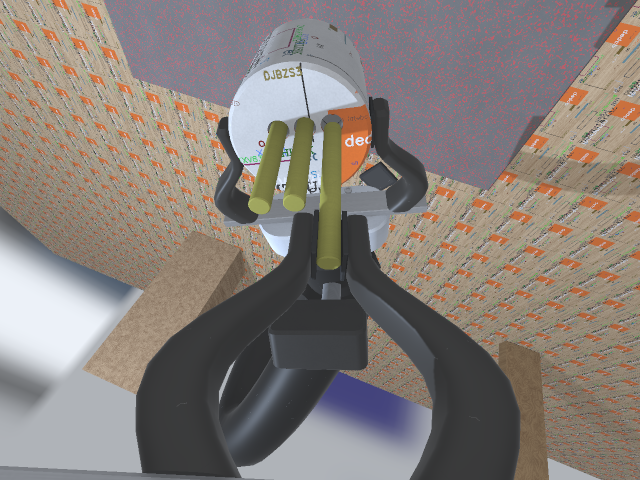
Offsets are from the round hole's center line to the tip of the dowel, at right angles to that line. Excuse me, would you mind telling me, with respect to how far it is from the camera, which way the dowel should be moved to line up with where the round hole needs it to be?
Nearer the camera
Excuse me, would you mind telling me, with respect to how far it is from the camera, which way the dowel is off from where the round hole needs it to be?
Too far from the camera
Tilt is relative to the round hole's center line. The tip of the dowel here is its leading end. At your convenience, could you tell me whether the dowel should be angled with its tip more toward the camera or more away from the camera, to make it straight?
Away
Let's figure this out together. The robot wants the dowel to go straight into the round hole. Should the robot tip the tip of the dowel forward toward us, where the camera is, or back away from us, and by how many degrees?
Back away from us, 6 degrees.
